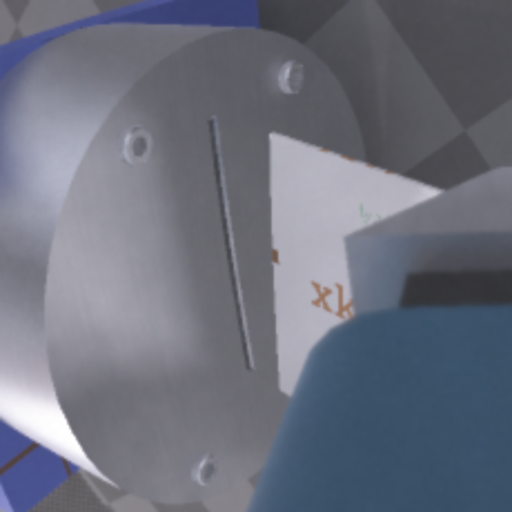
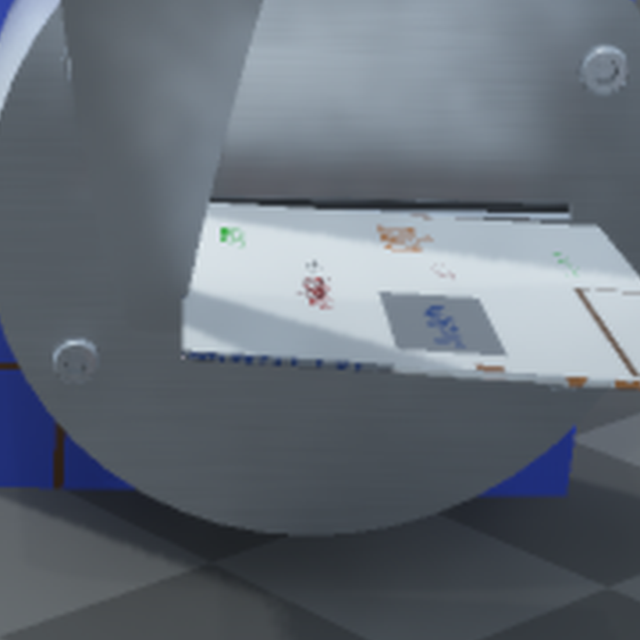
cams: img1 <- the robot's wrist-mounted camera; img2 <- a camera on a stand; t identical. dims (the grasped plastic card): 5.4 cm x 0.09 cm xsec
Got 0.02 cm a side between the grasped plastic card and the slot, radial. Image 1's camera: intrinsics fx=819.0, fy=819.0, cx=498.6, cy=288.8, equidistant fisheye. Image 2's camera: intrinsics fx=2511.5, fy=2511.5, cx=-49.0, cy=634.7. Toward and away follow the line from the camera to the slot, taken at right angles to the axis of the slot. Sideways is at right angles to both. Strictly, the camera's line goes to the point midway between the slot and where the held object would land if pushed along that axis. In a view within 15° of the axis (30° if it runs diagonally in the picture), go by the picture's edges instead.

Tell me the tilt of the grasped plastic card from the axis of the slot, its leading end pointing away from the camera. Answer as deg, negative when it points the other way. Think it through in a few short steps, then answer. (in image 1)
Leading end at (274, 271)
10 mm back along its center line: (314, 290)
If it were straight, that would be at (318, 283)
The difference has a component of 1.5 px closer to the camera
At about 3.11 px/mm, that's 1.5 / 3.11 = 0.5 mm
Its back end leans asin(0.5 / 10) = 3° that way, so its leading end points farther from the camera
Answer: +3
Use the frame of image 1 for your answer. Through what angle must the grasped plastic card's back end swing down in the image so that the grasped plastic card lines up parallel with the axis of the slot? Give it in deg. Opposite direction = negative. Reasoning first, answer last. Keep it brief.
Leading end at (274, 271)
10 mm back along its center line: (314, 290)
If it were straight, that would be at (318, 283)
The difference has a component of 8.0 px down in the image
At about 5.68 px/mm, that's 8.0 / 5.68 = 1.4 mm
Its back end leans asin(1.4 / 10) = 8° that way, so its leading end points up in the image
Answer: -8
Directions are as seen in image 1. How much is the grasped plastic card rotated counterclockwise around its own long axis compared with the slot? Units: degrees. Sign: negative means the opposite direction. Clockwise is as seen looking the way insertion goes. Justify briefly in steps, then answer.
Across its leading end, its midline runs from (271, 140) to (280, 383)
Matched to the slot, that would run from (268, 141) to (282, 381)
So it's rolled about 1° clockwise
Answer: -1
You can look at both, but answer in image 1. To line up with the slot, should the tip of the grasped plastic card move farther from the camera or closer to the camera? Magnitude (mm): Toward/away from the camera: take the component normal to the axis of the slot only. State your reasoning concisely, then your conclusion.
Image 1: leading end at (274, 271), slot at (231, 253)
Image 2: leading end at (390, 216), slot at (371, 206)
Let g be the gap along the axis, d the offset away from image 1's camera, and s the offset downward in image 1
s ≈ 1.2 mm
In image 1 it looks 8.6 mm out along the axis: 0.77 g + 0.64 d = 8.6
In image 2 it looks 1.7 mm across the axis (right is positive): -0.9 d - 0.44 s = 1.7
Solving: g = 13.2 mm, d = -2.5 mm
Answer: 2.5 mm farther
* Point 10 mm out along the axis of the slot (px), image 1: (270, 264)
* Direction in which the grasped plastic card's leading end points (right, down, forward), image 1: [-0.85, -0.34, 0.40]
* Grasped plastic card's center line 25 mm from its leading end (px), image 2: (405, 253)
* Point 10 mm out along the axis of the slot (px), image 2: (381, 229)
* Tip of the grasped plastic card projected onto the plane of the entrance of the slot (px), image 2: (376, 187)
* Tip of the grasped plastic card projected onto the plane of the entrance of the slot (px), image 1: (221, 257)
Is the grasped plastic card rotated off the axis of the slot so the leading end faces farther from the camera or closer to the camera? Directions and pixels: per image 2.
Farther
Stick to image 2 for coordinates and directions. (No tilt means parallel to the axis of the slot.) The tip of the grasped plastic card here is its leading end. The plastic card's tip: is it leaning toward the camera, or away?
away
